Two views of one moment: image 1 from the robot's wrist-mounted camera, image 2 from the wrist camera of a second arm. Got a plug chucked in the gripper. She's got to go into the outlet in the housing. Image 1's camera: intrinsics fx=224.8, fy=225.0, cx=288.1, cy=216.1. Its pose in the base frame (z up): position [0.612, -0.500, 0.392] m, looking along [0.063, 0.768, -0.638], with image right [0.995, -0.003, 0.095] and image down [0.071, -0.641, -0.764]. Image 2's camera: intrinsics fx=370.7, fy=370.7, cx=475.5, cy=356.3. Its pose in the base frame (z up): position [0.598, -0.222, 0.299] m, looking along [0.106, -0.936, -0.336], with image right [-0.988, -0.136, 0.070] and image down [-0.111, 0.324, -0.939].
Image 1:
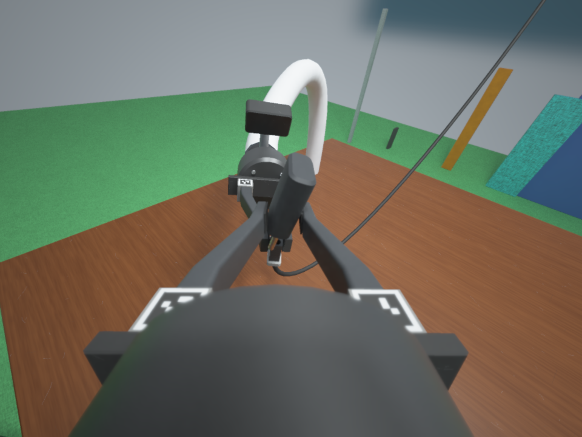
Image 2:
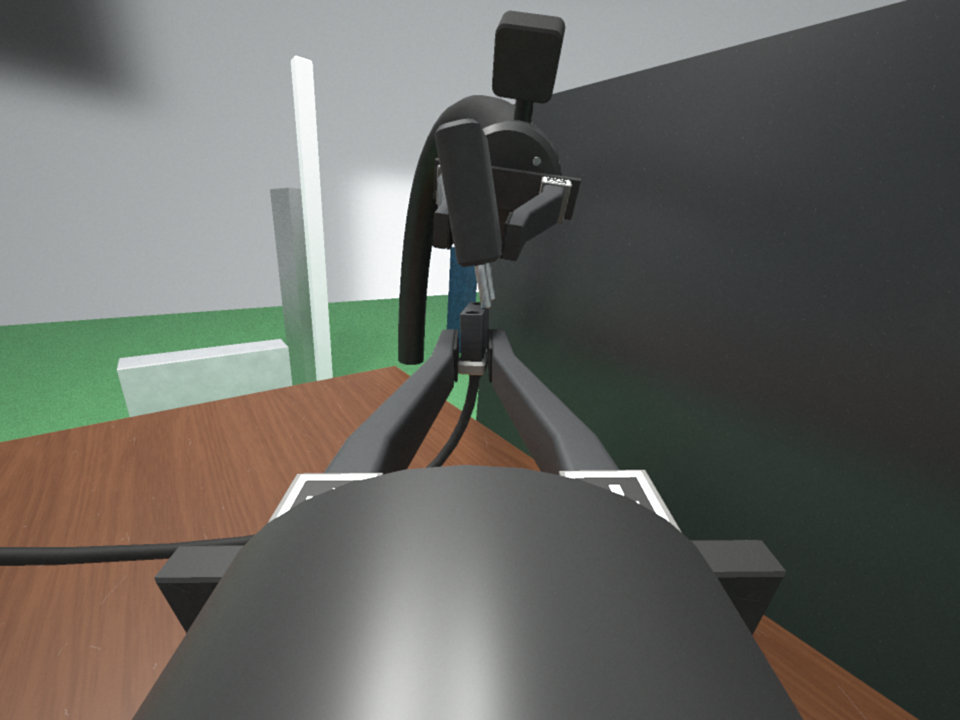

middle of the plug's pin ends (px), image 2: (489, 303)
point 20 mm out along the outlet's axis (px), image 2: (476, 257)
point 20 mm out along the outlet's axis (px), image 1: (281, 213)
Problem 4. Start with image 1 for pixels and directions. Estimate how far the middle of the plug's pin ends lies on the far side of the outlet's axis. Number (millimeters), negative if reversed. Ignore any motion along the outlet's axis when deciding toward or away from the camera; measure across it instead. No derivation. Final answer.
-8.1
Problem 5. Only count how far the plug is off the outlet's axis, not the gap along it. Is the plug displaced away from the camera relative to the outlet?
No
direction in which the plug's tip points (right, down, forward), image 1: [-0.33, 0.72, 0.61]
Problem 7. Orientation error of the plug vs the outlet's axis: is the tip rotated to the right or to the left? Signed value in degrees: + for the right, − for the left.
-10
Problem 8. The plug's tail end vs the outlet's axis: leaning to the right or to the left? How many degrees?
right, 10°
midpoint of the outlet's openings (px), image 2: (475, 307)
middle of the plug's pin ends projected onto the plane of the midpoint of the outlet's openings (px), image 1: (271, 239)
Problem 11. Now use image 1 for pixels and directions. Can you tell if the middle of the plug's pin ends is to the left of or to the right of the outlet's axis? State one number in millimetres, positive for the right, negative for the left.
-4.1
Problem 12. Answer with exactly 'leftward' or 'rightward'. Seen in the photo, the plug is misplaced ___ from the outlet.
leftward
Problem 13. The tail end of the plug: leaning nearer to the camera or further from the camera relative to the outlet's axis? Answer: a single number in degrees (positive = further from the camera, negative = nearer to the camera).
1
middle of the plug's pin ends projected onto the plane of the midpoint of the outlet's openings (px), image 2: (489, 304)
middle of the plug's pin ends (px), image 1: (271, 238)
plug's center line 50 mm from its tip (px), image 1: (293, 186)
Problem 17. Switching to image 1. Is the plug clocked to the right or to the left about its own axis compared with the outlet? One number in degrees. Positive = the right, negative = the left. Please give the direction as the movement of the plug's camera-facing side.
0
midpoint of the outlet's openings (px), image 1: (277, 232)
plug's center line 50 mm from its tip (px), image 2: (469, 177)
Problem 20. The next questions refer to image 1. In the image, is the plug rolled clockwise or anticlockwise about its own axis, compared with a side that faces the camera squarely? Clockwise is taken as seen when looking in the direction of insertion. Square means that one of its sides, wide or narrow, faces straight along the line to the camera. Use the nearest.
anticlockwise
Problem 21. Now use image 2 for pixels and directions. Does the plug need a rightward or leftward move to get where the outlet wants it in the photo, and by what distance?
Leftward, 5.6 mm
